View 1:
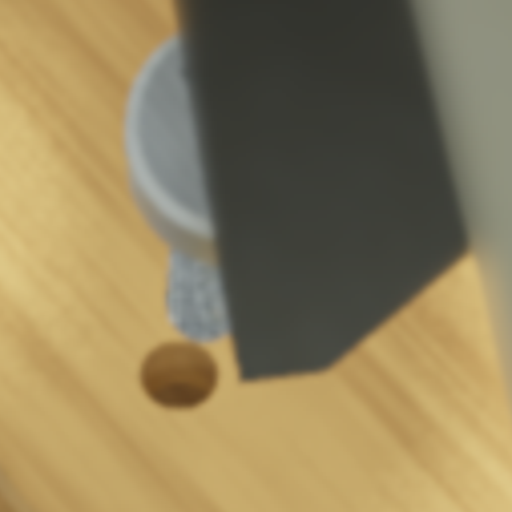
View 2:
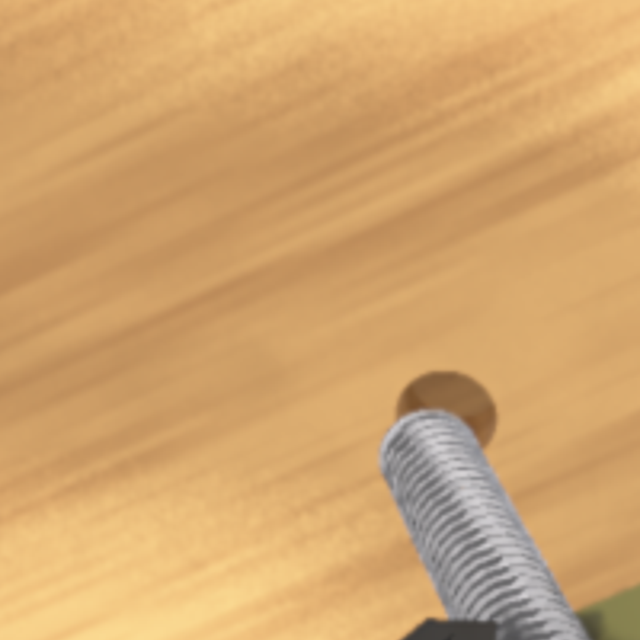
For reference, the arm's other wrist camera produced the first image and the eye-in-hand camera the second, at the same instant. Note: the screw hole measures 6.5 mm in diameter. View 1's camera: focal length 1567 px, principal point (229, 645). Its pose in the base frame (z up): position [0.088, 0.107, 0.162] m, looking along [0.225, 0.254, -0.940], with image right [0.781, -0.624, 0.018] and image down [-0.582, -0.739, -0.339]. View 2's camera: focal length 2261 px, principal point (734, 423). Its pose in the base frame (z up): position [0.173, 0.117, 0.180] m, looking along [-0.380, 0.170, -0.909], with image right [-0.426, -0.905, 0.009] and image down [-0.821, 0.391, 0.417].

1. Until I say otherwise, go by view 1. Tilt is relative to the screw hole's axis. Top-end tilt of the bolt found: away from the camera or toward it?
The top end is tilted 19° toward the camera.

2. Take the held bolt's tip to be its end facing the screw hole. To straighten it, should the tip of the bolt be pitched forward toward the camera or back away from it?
The tip should be pitched forward toward the camera.

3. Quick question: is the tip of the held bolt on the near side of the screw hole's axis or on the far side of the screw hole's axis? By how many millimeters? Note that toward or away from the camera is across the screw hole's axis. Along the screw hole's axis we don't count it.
Far side, 0.5 mm

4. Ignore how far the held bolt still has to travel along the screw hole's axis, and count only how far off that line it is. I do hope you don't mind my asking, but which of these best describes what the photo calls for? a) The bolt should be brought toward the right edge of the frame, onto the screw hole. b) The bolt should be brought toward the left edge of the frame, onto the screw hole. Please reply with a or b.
b

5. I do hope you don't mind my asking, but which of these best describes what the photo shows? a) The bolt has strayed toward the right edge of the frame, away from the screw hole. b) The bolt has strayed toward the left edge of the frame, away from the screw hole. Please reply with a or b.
a

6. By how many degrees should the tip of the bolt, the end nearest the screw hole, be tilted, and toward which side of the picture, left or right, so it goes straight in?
2° to the right

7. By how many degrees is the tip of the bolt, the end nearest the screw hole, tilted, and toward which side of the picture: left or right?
2° to the left
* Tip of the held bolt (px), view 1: (204, 305)
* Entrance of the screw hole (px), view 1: (179, 374)
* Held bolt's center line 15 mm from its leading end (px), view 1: (214, 254)
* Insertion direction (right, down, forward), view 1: [-0.02, 0.34, 0.94]
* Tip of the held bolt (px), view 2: (426, 451)
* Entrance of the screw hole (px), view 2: (446, 417)
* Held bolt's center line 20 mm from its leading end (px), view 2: (512, 618)
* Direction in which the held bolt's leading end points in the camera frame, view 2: [-0.34, -0.42, 0.84]
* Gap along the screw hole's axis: 9.5 mm
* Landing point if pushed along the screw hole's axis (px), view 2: (443, 387)
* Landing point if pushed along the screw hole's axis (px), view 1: (204, 368)

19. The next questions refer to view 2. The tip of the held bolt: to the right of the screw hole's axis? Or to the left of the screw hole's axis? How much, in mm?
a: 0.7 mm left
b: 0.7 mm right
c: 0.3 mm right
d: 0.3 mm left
a
